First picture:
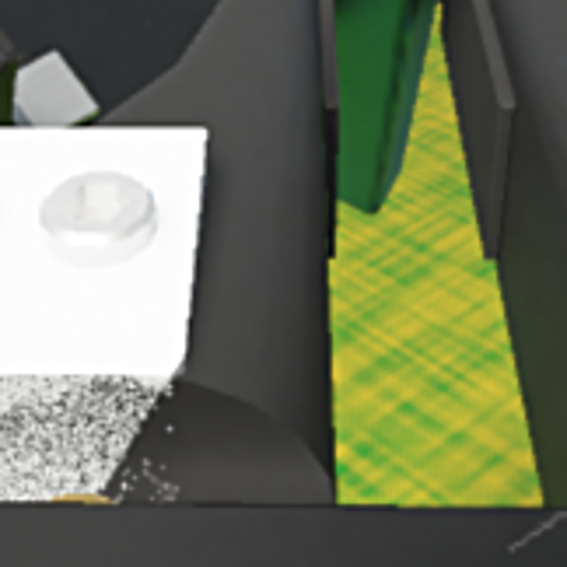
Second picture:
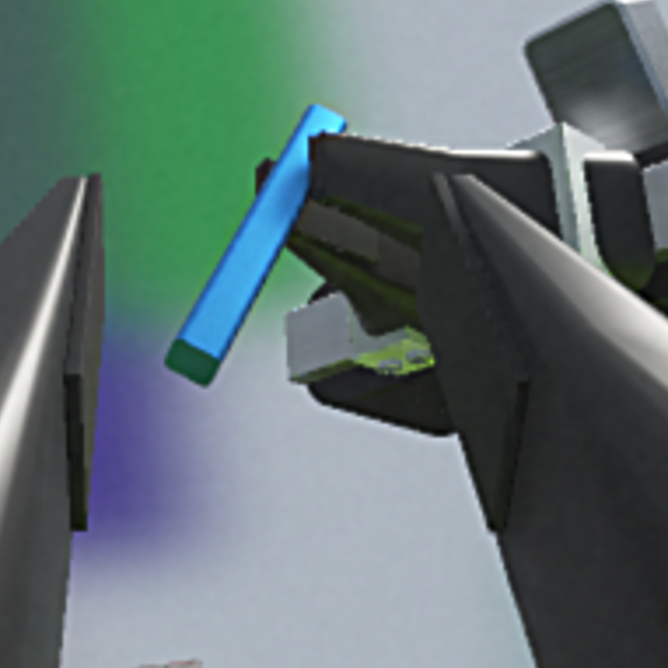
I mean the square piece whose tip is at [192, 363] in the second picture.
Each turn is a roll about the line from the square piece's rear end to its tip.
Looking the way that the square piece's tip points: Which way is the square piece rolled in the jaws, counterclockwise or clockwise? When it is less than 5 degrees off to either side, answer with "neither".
clockwise
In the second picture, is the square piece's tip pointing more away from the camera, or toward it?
toward
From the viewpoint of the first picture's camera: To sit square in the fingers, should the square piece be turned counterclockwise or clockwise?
counterclockwise
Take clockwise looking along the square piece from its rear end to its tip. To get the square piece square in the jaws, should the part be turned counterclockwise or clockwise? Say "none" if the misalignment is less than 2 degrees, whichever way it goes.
counterclockwise
